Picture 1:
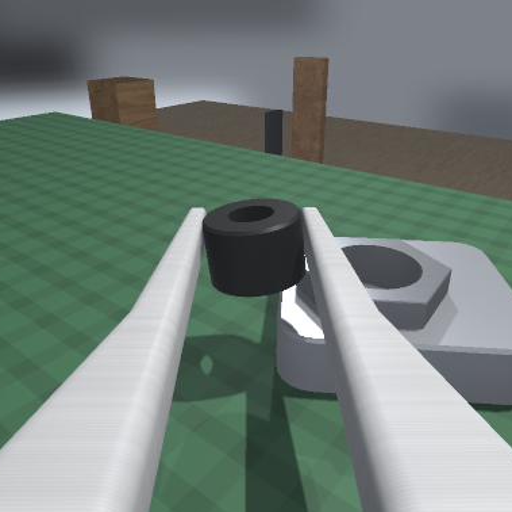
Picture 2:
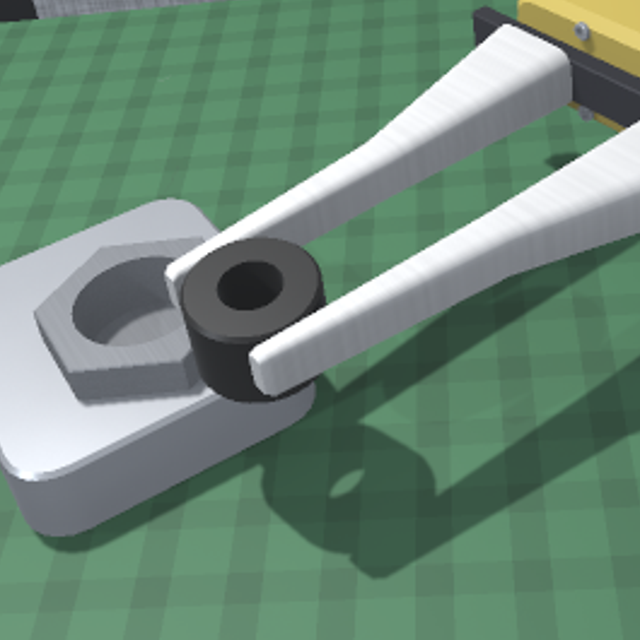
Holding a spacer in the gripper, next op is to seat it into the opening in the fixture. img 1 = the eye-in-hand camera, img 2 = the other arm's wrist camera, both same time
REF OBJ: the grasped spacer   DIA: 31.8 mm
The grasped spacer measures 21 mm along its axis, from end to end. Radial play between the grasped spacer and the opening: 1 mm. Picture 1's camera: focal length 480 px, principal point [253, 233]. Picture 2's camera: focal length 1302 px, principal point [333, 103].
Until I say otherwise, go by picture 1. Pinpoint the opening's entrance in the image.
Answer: [373, 265]
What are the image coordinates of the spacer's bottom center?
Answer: [258, 272]
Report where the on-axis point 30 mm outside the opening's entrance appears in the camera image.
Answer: [381, 185]
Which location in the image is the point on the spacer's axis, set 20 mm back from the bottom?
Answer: [251, 216]
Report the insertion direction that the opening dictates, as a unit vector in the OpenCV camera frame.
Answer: [0.01, 0.91, 0.41]
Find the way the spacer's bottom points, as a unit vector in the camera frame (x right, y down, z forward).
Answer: [0.11, 0.92, 0.37]
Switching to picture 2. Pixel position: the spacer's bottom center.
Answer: [263, 348]
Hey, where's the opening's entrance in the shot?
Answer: [138, 299]
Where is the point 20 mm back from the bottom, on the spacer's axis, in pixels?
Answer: [250, 288]
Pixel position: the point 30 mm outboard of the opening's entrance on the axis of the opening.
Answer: [111, 204]
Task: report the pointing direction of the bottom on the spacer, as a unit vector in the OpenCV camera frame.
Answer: [0.11, 0.78, 0.62]
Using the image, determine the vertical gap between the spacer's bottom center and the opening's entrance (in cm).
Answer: 0.37 cm
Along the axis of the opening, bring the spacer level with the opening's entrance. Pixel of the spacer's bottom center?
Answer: [266, 359]
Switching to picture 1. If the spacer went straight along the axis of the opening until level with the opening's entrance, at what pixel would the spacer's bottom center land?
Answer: [258, 282]
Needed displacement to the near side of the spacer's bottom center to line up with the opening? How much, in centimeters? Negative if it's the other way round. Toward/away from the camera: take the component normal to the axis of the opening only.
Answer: -1.79
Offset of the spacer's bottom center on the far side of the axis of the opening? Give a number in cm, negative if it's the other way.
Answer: -1.79
